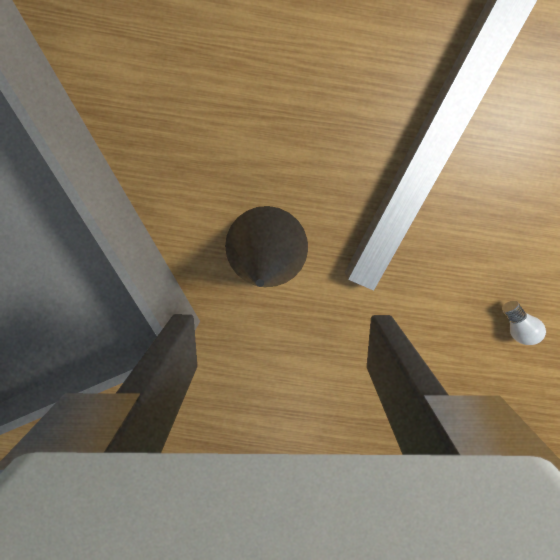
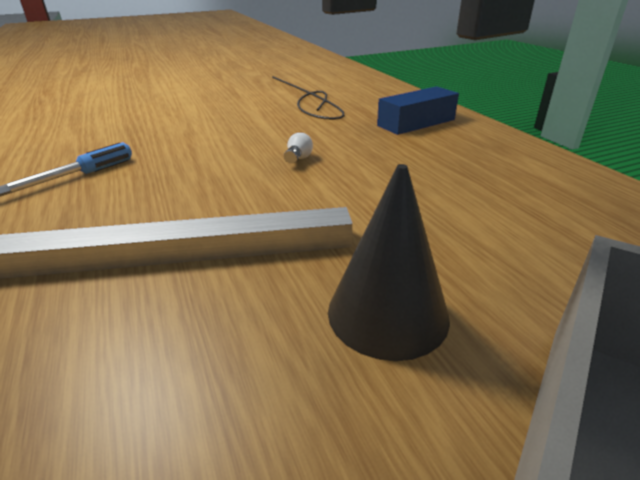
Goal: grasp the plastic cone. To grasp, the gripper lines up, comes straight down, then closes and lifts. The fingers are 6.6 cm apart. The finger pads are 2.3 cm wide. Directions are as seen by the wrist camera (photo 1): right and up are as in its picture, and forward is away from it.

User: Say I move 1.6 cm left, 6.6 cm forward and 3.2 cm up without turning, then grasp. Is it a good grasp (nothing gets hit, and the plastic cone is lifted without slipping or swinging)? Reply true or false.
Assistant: true

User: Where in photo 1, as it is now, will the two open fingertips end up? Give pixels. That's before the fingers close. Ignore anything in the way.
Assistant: (196, 265) and (311, 265)

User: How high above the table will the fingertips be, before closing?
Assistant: 5.7 cm

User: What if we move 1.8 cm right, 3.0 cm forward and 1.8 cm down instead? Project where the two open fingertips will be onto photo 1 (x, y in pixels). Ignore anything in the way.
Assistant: (249, 367) and (390, 368)

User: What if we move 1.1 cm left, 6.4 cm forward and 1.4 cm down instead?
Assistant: (204, 346) and (320, 347)
